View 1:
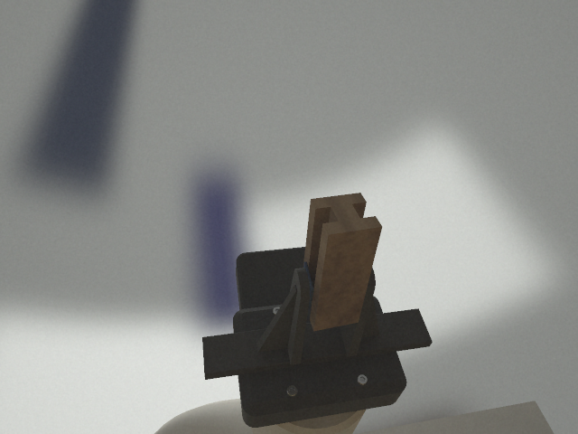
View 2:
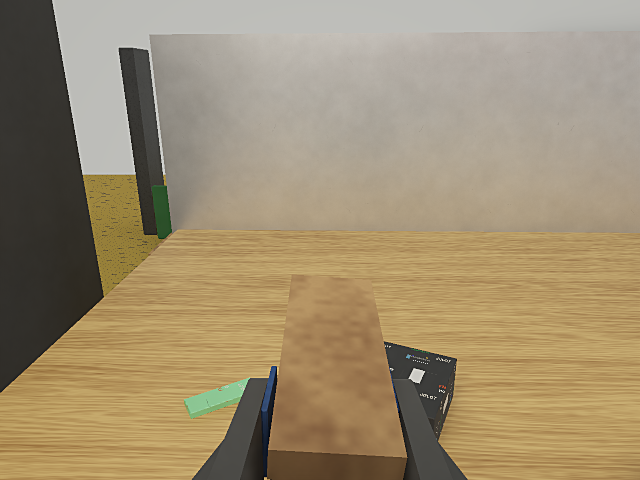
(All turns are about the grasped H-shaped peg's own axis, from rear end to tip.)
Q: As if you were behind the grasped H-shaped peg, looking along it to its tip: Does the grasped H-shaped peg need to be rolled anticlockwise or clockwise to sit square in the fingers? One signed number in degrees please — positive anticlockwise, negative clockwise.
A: +4.7
